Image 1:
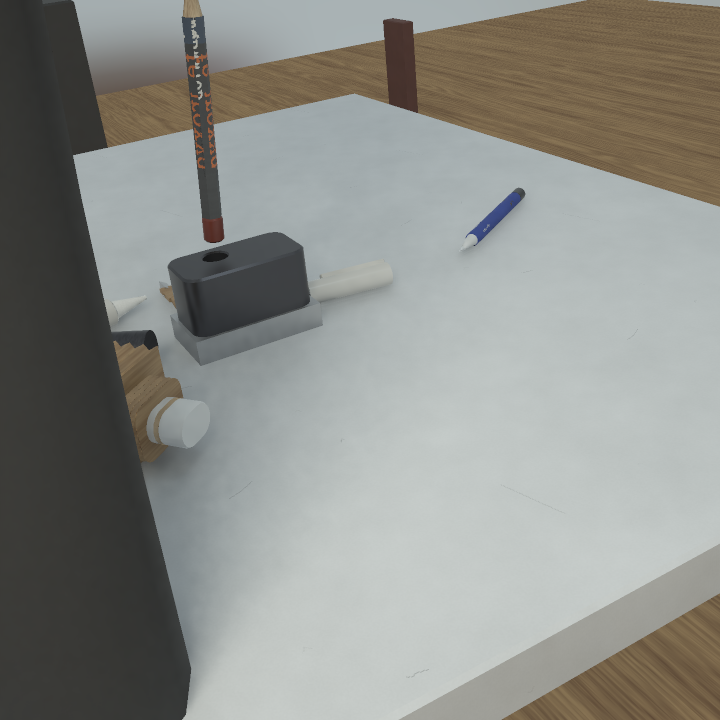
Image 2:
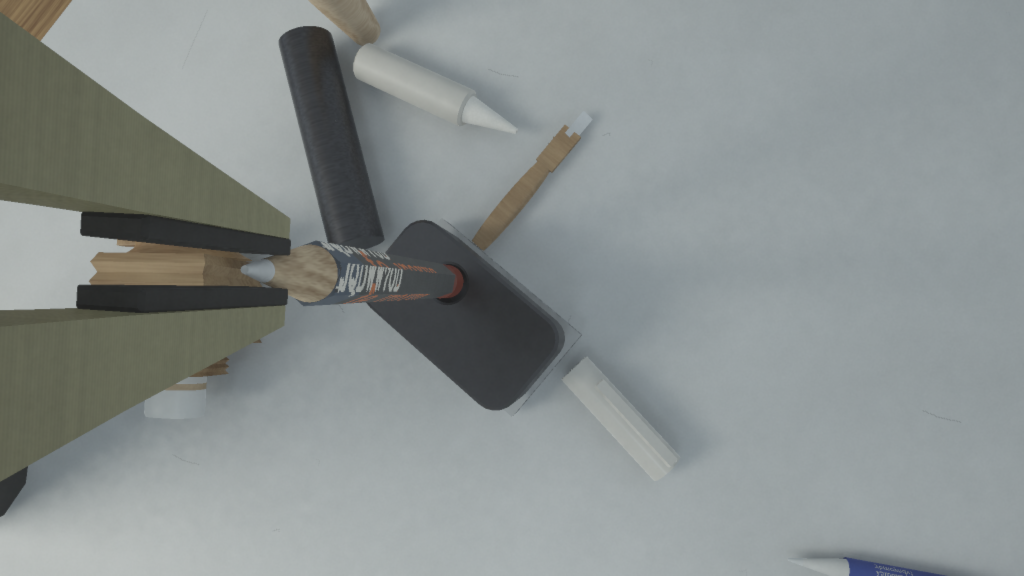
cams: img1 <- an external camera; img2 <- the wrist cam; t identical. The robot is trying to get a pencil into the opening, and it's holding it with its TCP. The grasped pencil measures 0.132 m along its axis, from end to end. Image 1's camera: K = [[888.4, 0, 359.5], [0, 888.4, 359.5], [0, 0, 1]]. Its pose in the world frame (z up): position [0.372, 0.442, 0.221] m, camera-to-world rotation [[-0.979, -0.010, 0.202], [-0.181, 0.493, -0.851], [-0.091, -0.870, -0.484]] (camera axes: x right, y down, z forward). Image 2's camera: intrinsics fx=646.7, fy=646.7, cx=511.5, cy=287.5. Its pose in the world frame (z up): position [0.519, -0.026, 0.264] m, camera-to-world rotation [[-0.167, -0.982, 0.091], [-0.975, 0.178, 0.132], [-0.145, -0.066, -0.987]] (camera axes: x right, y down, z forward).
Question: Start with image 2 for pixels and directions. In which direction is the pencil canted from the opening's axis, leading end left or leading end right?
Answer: Left
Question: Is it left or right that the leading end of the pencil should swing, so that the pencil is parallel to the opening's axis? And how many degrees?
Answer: Right, 3°
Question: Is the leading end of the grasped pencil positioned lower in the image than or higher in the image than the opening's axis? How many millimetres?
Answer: Lower, 0.1 mm
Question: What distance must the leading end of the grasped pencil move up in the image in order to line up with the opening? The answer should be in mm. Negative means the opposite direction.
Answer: 0.1
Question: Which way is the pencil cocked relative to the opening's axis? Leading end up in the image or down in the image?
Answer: Up
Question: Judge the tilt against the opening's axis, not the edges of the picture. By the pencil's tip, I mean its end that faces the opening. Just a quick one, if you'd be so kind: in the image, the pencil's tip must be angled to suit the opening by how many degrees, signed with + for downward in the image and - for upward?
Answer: +4°
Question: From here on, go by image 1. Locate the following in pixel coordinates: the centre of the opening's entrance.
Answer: [215, 256]
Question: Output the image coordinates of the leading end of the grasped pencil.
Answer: [214, 240]
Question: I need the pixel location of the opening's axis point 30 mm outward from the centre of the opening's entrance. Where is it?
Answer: [205, 202]
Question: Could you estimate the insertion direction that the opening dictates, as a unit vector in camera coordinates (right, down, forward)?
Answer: [0.09, 0.87, 0.48]
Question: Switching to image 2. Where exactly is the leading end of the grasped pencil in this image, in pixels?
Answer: [447, 281]
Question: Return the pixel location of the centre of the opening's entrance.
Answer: [447, 283]
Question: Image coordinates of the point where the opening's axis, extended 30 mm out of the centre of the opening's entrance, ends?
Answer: [423, 275]
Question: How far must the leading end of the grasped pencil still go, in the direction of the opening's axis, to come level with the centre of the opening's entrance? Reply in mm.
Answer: 8.4 mm
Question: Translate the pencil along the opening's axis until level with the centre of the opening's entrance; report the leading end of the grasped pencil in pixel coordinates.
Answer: [453, 283]
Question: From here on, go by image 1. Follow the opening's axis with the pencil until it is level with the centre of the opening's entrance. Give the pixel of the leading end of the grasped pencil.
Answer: [217, 254]
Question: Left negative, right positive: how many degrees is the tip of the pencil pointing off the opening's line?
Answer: -5°
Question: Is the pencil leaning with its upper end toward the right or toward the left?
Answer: Its upper end is leaning toward the right.
